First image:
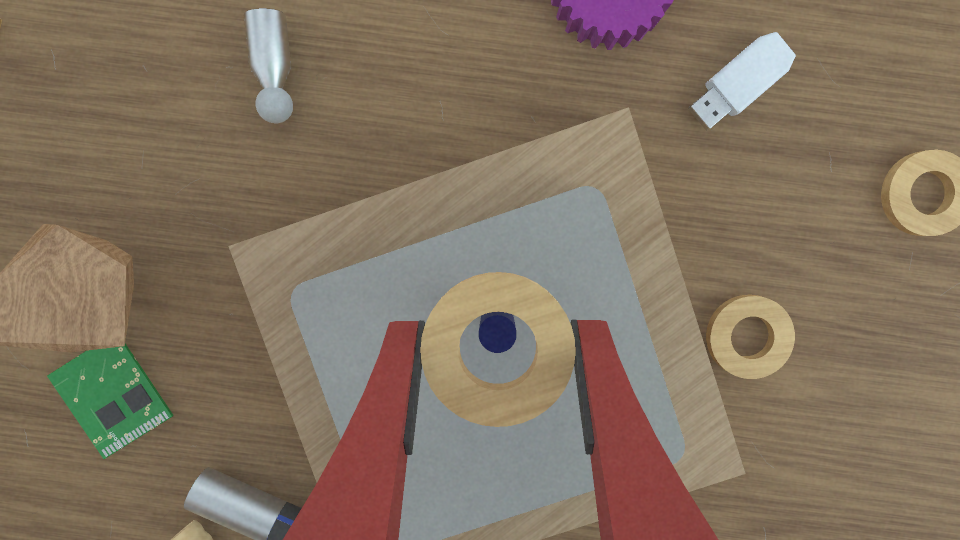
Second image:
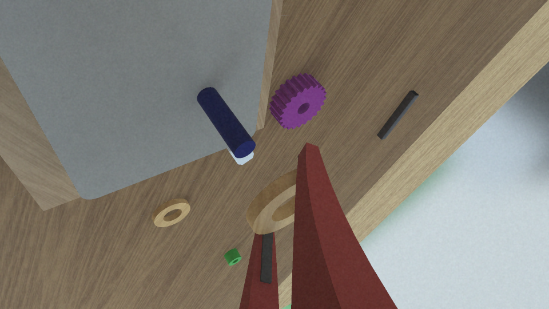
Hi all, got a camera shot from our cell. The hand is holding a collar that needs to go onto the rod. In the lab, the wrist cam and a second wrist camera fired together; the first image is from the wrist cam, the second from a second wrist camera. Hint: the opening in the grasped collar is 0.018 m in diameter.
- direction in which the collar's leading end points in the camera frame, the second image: [-0.54, -0.70, 0.46]
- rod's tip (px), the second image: (245, 149)
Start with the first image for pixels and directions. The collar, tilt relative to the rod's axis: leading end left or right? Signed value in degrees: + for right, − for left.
0.0
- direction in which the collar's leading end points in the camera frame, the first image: [0.01, -0.08, 1.00]
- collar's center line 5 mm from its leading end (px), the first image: (497, 350)
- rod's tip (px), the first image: (497, 334)
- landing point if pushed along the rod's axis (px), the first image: (497, 326)
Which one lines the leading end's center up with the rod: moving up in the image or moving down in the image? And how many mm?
2.1 mm down
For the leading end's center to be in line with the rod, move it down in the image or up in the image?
down
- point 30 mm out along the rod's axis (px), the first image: (497, 357)
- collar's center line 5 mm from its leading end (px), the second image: (289, 205)
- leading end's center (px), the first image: (497, 346)
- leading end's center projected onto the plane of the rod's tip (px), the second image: (249, 149)
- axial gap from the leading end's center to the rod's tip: 27.7 mm
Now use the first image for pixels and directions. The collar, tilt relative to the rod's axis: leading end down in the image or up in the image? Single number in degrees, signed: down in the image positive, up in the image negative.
0.0
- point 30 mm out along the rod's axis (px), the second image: (282, 201)
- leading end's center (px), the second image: (282, 196)
